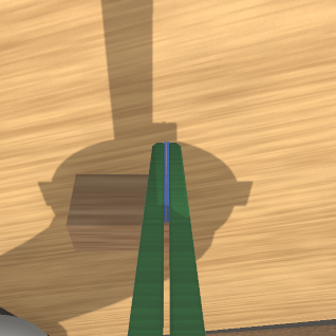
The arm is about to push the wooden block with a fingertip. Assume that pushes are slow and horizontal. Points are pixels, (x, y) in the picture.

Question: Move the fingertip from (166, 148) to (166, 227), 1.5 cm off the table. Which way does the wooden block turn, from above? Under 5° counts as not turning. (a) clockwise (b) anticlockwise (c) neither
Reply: a

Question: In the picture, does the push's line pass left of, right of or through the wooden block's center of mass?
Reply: Right of it

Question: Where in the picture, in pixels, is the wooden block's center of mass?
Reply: (125, 213)
